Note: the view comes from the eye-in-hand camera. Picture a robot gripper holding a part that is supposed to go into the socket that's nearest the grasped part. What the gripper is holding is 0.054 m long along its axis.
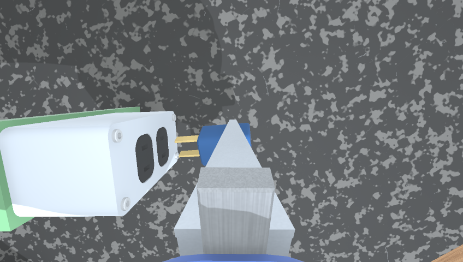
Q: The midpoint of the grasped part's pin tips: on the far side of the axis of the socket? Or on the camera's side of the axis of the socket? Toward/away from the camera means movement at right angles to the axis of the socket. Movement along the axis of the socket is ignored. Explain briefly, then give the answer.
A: Tip at [177, 147], socket at [163, 146]
Gap along the axis ≈ 8.9 mm
Pushed straight in, it lands at [165, 147]
Its miss has a component of 2.7 px away from the camera
Scale that way ≈ 0.5 px/mm
Offset = 2.7 / 0.5 = 5.4 mm
Answer: far side
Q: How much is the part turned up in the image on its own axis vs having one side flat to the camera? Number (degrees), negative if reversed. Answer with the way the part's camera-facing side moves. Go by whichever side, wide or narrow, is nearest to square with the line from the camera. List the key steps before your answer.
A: Across its tip, its midline runs from [175, 139] to [179, 154]
Square to the camera, that would run from [177, 137] to [178, 156]
So it's rolled about 32° down in the image
Answer: -32
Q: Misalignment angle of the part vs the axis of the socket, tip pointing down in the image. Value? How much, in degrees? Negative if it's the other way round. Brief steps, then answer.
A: Tip at [177, 147]
50 mm back along its center line: [244, 142]
If it were straight, that would be at [245, 145]
The difference has a component of 2.8 px up in the image
At about 1.38 px/mm, that's 2.8 / 1.38 = 2.0 mm
Its rear end leans asin(2.0 / 50) = 2° that way, so its tip points down in the image
Answer: 2
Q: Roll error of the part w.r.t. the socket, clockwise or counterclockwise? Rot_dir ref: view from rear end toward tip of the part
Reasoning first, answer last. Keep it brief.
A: Across its tip, its midline runs from [175, 139] to [179, 154]
Matched to the socket, that would run from [176, 137] to [178, 156]
So it's rolled about 19° counterclockwise
Answer: counterclockwise
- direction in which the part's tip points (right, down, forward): [-0.99, 0.07, 0.11]
